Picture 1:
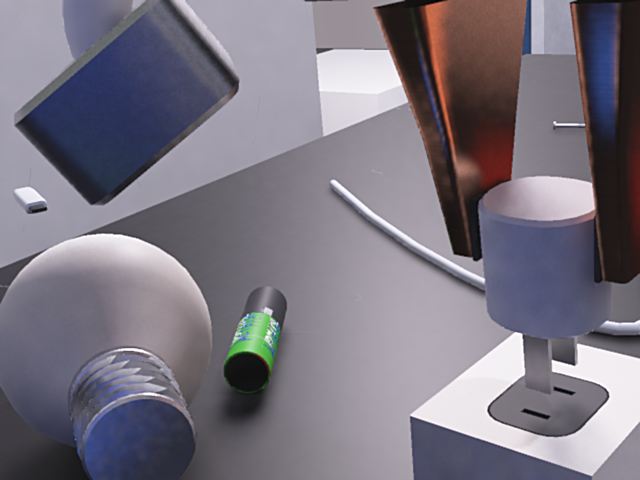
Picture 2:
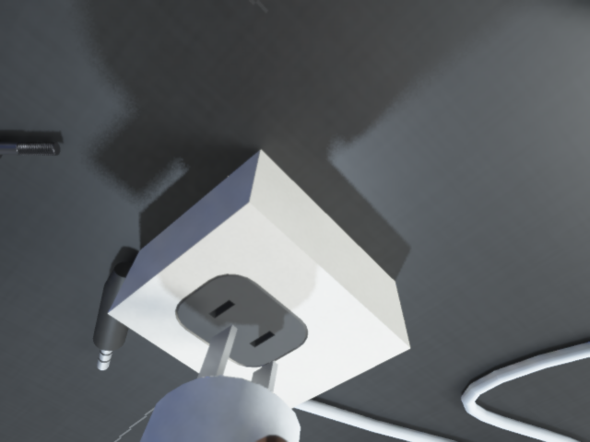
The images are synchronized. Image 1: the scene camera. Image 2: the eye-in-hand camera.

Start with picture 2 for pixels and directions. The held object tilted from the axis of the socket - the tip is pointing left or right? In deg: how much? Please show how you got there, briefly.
Tip at (245, 349)
20 mm back along its center line: (223, 434)
If it were straight, that would be at (232, 440)
The difference has a component of 9.8 px left
At about 5.64 px/mm, that's 9.8 / 5.64 = 1.7 mm
Its rear end leans asin(1.7 / 20) = 5° that way, so its tip points right
Final answer: right, 5 degrees

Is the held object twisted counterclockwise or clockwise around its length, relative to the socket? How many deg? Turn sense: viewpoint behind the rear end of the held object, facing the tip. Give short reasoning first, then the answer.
Across its tip, its midline runs from (222, 329) to (268, 368)
Matched to the socket, that would run from (222, 329) to (268, 368)
So it's rolled about 0°
Final answer: 0 degrees

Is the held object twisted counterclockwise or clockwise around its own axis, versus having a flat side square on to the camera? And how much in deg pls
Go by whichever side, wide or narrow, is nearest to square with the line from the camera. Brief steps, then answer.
Across its tip, its midline runs from (222, 329) to (268, 368)
Square to the camera, that would run from (213, 341) to (277, 358)
So it's rolled about 35° clockwise
Final answer: clockwise, 35 degrees

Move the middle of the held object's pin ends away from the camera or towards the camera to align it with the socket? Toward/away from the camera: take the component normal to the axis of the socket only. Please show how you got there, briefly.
Picture 2: tip at (245, 349), socket at (242, 324)
Picture 1: tip at (552, 376), socket at (548, 401)
Let g be the gap along the axis, d the offset away from picture 2's camera, and s the offset to the right in picture 2
s ≈ 1.6 mm
In picture 2 it looks 5.1 mm out along the axis: 0.75 g + 0.67 d - 0.01 s = 5.1
In picture 1 it looks 0.9 mm across the axis (right is positive): 0.98 d - 0.2 s = 0.9
Solving: g = 5.7 mm, d = 1.2 mm
Final answer: towards

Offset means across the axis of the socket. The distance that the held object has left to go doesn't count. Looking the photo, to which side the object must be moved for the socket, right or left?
Left

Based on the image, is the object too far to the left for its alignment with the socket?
No

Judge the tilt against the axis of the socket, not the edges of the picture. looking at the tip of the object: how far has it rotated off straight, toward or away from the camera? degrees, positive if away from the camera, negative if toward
+4°

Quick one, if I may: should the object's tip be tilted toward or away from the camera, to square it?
Toward
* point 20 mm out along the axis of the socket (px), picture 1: (548, 324)
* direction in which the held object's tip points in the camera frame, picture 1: [0.15, 0.90, 0.41]
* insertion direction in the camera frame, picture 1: [0.09, 0.94, 0.34]
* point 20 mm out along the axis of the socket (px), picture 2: (228, 405)
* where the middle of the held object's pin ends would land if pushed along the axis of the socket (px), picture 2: (248, 329)
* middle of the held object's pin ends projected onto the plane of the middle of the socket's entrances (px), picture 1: (552, 398)
